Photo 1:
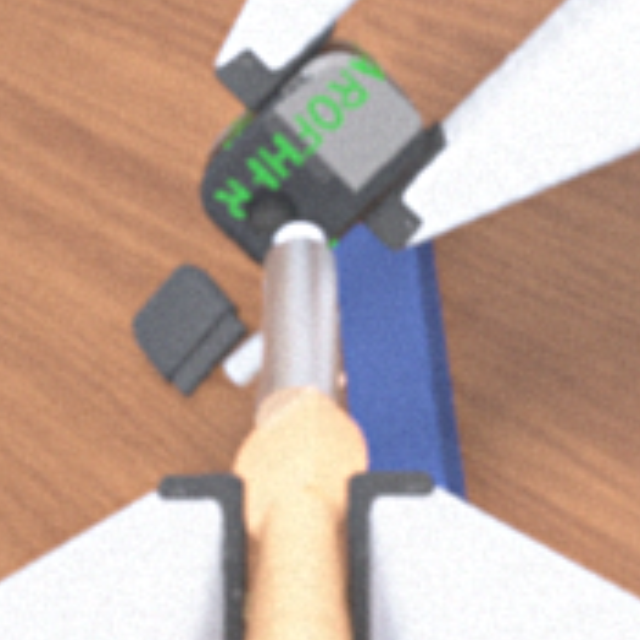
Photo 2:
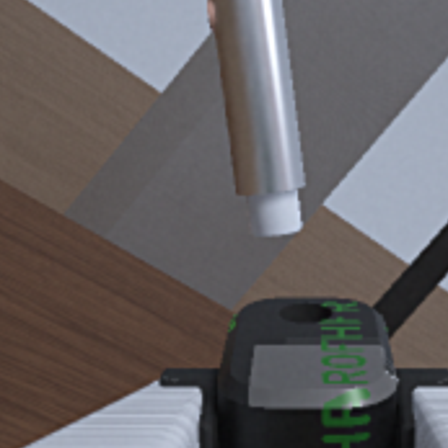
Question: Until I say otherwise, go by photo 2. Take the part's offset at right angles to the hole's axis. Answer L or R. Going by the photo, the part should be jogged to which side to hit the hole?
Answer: R

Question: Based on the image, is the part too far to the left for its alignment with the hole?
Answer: Yes

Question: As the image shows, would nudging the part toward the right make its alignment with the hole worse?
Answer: No

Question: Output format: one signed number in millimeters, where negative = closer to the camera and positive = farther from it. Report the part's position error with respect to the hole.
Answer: -1.9

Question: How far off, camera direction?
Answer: 1.9 mm too close to the camera.

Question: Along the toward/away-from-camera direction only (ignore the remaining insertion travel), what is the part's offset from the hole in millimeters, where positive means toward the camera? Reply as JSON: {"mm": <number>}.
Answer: {"mm": 1.9}

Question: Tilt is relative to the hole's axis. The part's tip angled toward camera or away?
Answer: toward

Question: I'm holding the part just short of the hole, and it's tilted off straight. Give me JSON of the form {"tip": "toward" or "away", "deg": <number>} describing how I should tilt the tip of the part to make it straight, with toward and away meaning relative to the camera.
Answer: {"tip": "away", "deg": 8.0}

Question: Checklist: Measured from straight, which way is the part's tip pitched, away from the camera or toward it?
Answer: The tip is pitched 8.0° toward the camera.

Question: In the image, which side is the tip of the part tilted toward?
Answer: Right
